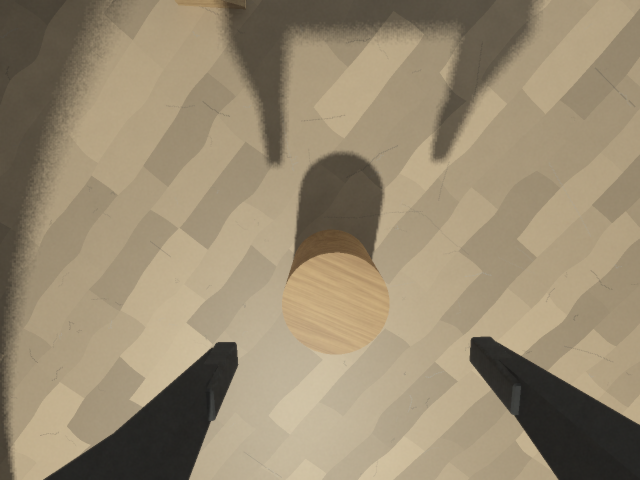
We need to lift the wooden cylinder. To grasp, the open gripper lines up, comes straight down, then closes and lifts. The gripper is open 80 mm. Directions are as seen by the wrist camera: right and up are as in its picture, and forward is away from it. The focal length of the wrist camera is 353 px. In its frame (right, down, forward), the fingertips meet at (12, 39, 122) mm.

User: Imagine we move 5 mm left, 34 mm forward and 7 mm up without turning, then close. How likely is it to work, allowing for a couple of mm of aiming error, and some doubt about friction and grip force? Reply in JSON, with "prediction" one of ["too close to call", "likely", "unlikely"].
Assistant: {"prediction": "too close to call"}

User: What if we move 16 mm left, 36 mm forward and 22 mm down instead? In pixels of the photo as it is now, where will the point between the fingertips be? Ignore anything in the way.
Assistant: (309, 374)

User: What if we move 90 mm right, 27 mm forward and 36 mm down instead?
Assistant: (560, 416)
